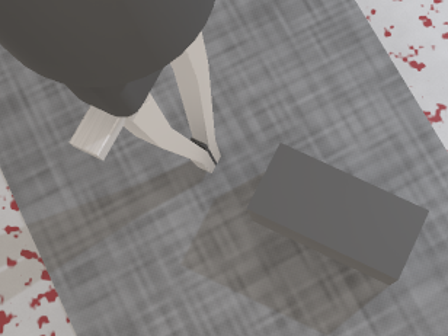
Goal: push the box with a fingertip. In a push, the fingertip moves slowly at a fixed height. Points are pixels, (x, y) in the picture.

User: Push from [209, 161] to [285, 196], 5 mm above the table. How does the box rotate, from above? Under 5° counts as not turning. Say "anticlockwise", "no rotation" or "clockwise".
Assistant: no rotation
